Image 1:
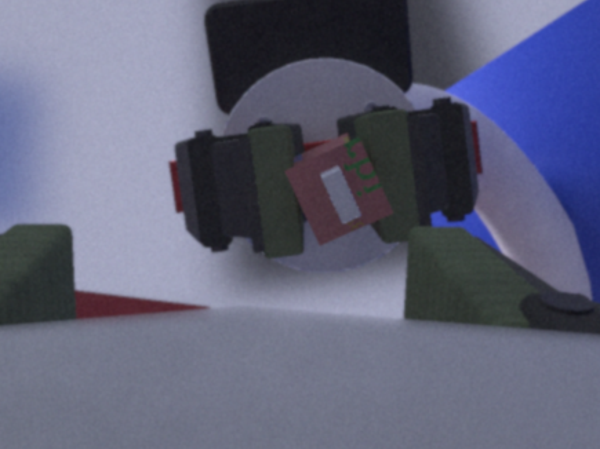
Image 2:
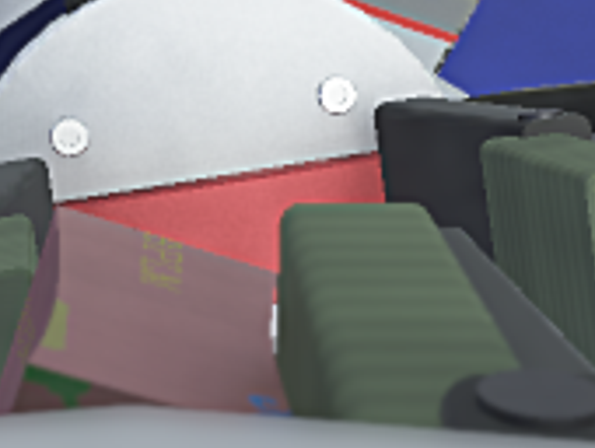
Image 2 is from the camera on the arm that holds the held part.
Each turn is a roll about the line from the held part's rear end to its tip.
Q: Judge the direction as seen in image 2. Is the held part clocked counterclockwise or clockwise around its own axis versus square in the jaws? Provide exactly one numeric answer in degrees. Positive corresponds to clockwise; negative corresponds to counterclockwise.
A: 17
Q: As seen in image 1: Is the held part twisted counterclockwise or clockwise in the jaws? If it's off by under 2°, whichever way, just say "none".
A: Counterclockwise
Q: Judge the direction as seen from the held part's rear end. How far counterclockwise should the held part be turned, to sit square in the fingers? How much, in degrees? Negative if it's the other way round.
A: 17
